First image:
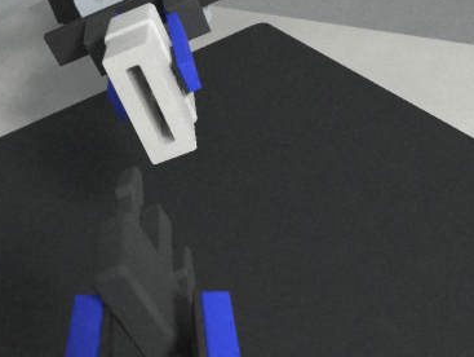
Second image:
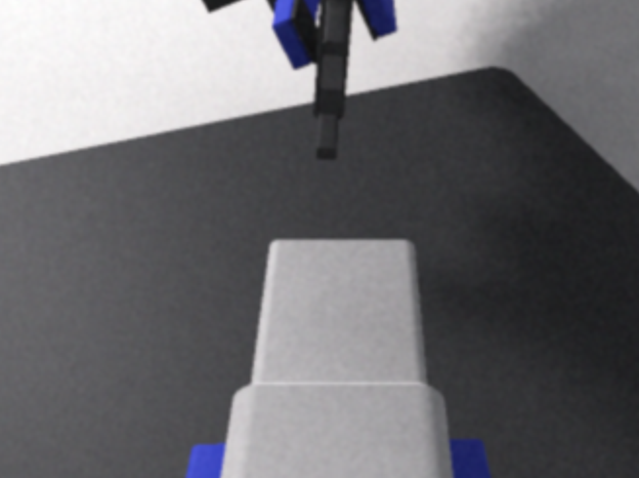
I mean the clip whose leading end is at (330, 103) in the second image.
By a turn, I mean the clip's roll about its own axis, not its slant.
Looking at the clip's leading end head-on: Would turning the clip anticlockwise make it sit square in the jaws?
Yes
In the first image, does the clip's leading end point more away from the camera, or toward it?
Away
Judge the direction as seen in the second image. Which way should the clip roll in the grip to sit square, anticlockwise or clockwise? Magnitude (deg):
27.5° anticlockwise
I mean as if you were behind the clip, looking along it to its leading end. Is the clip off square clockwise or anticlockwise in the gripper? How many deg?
27.5° anticlockwise
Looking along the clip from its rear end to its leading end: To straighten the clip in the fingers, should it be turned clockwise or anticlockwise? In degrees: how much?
27.5° clockwise
